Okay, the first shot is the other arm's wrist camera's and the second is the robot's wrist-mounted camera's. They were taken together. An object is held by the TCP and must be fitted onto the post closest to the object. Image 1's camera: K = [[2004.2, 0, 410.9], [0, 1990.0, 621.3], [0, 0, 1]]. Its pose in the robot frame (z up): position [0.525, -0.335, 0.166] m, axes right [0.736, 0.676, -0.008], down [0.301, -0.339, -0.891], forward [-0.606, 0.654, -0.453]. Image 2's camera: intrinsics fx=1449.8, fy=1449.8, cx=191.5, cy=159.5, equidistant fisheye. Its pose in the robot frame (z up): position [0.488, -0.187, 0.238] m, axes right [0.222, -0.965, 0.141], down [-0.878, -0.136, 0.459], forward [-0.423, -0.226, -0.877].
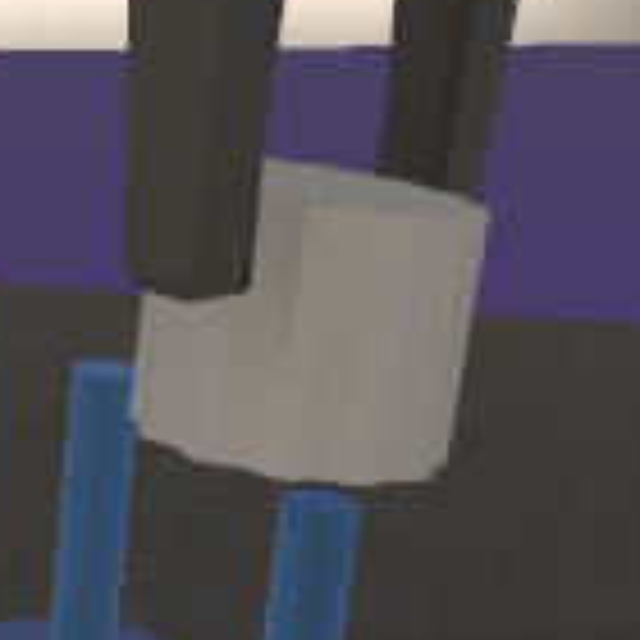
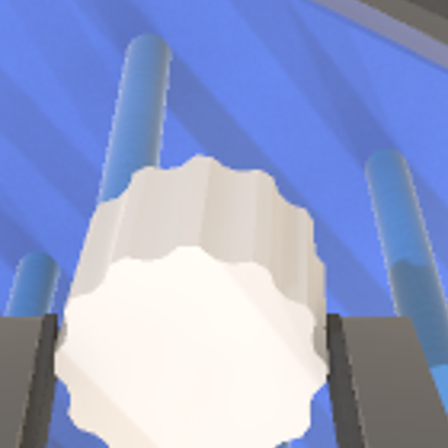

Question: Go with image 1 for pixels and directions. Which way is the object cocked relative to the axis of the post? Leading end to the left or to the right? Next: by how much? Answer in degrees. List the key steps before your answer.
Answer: Leading end at (288, 438)
20 mm back along its center line: (323, 202)
If it were straight, that would be at (318, 203)
The difference has a component of 4.8 px to the right
At about 12.4 px/mm, that's 4.8 / 12.4 = 0.4 mm
Its rear end leans asin(0.4 / 20) = 1° that way, so its leading end points to the left
Final answer: 1 degree left
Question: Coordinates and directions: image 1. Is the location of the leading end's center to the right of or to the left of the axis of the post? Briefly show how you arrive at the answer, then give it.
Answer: Leading end at (288, 438), post at (321, 502)
Gap along the axis ≈ 8.2 mm
Pushed straight on, it lands at (276, 529)
Its miss has a component of 40.3 px to the left
Scale that way ≈ 11.4 px/mm
Offset = 40.3 / 11.4 = 3.5 mm
Final answer: Left
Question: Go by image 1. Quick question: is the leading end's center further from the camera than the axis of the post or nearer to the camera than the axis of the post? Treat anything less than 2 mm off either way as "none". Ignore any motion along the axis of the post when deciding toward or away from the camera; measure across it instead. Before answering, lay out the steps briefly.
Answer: Image 1: leading end at (288, 438), post at (321, 502)
Image 2: leading end at (202, 267), post at (119, 246)
Let g be the gap along the axis, d the offset away from image 1's camera, and s the offset to the right in image 1
s ≈ -3.5 mm
In image 1 it looks 5.0 mm out along the axis: 0.95 g + 0.31 d = 5.0
In image 2 it looks 9.4 mm across the axis (right is positive): -0.78 d - 0.63 s = 9.4
Solving: g = 8.3 mm, d = -9.2 mm
Final answer: Nearer
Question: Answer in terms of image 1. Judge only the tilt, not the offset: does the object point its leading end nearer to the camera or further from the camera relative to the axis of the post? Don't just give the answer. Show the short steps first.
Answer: Leading end at (288, 438)
20 mm back along its center line: (323, 202)
If it were straight, that would be at (318, 203)
The difference has a component of 1.7 px further from the camera
At about 2.07 px/mm, that's 1.7 / 2.07 = 0.8 mm
Its rear end leans asin(0.8 / 20) = 2° that way, so its leading end points nearer to the camera
Final answer: Nearer
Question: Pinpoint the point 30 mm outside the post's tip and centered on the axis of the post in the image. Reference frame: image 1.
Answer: (365, 170)
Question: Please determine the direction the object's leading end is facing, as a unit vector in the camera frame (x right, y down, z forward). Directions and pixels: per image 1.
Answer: [-0.16, 0.93, 0.32]
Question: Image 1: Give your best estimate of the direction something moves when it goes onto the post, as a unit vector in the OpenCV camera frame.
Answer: [-0.14, 0.92, 0.36]
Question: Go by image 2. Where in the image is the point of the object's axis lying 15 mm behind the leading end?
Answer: (193, 336)
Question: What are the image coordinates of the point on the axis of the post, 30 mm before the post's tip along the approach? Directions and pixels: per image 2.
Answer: (99, 382)
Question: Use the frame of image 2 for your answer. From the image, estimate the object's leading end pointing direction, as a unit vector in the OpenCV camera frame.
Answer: [0.07, -0.39, 0.92]
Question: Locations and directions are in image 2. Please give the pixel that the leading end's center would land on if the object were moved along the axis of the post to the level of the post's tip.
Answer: (203, 235)
